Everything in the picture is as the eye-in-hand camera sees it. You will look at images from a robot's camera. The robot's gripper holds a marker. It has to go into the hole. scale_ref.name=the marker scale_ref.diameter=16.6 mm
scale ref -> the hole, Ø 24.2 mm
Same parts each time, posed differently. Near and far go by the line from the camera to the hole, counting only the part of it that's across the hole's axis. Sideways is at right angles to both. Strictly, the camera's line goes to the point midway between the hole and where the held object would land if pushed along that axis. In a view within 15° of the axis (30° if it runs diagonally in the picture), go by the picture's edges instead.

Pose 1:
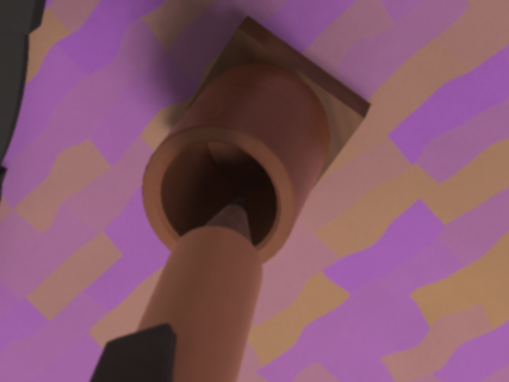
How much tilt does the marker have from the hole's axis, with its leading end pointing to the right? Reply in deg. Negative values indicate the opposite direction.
-4

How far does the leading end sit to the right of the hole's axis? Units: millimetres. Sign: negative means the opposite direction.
3.6

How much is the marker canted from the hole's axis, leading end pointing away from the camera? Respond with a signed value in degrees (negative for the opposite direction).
6

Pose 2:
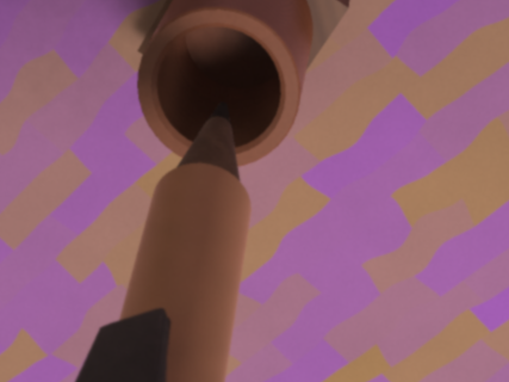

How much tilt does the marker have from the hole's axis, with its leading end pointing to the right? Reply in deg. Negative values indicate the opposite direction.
-4

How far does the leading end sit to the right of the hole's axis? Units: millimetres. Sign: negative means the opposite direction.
1.8

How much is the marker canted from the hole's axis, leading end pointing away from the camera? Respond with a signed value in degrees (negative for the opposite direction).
-7

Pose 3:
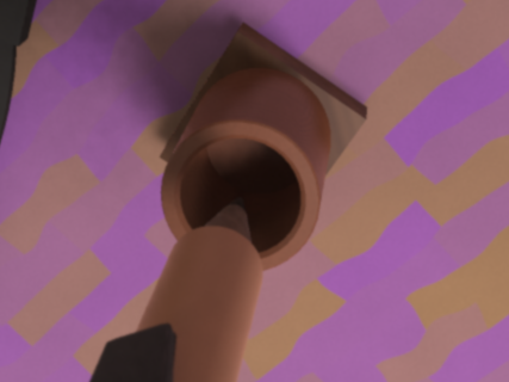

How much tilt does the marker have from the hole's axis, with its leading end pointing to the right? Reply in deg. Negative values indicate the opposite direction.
0

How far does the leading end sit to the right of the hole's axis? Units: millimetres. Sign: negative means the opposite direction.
0.0

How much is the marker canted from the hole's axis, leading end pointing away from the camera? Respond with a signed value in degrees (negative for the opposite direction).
0

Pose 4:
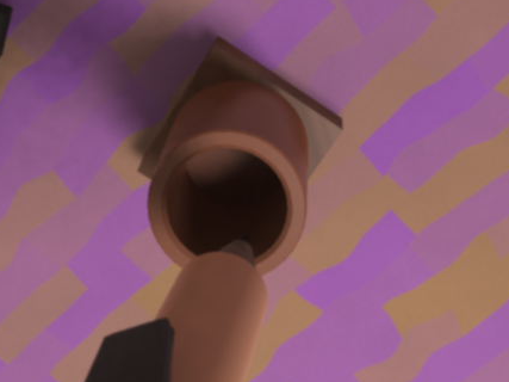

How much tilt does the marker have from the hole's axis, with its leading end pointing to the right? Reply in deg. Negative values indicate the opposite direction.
5

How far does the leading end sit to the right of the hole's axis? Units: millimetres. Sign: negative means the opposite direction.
4.7

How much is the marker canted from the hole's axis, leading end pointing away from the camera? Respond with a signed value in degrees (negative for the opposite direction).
3

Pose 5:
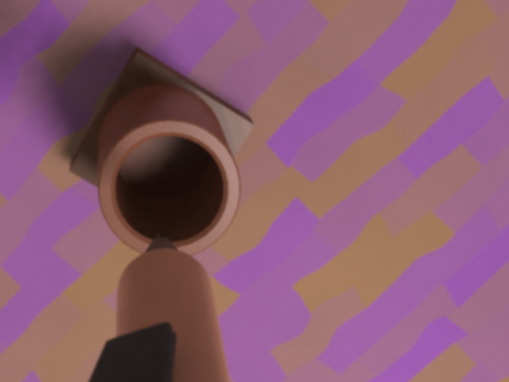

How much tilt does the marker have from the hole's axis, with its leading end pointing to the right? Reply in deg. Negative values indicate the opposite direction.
1

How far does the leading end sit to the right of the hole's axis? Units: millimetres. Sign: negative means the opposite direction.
-3.6

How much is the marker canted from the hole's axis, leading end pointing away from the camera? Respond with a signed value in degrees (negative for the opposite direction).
1
